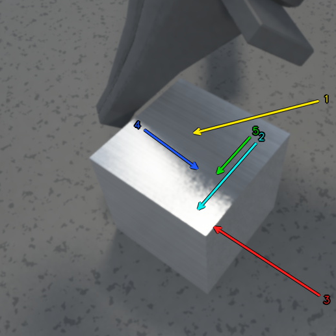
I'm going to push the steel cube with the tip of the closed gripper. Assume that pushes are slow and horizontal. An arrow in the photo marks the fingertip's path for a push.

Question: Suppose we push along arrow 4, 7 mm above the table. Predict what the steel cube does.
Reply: It slides, and turns clockwise by about 30° (seen from above).
